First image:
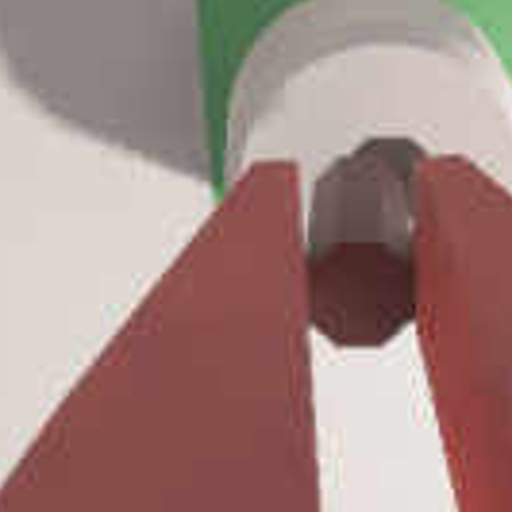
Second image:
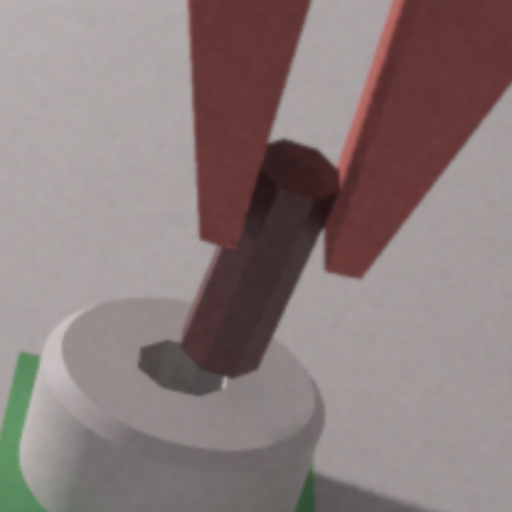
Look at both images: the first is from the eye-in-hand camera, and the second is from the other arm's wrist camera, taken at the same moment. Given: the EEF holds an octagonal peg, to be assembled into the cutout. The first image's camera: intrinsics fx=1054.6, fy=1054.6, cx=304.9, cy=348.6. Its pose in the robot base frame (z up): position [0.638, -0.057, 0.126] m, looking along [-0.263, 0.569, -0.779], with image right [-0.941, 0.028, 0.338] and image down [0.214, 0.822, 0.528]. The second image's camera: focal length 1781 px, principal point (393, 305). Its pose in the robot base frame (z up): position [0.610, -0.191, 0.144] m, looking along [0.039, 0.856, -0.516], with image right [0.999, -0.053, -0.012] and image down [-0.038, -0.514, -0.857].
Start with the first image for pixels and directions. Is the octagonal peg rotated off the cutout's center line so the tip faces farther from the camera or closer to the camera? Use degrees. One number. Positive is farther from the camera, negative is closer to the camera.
+10
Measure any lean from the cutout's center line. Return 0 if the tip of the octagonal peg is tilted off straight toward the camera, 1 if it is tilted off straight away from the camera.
1
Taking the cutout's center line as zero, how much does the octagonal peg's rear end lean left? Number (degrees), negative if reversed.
+2
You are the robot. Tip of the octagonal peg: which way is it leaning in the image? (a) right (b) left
a
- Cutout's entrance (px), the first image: (387, 181)
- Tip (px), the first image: (358, 198)
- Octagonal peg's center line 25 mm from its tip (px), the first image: (359, 278)
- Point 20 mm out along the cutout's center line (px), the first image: (406, 267)
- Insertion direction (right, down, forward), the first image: [-0.03, -0.57, 0.82]
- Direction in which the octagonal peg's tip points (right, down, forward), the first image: [0.04, -0.43, 0.90]
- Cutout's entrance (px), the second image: (183, 367)
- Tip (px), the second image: (220, 347)
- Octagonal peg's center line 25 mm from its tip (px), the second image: (286, 197)
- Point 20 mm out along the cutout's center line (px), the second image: (223, 232)
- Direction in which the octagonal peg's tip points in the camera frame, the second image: [-0.37, 0.71, 0.60]
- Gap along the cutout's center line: 4.2 mm
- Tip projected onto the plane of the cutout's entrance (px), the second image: (212, 374)
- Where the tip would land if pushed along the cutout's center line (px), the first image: (356, 182)
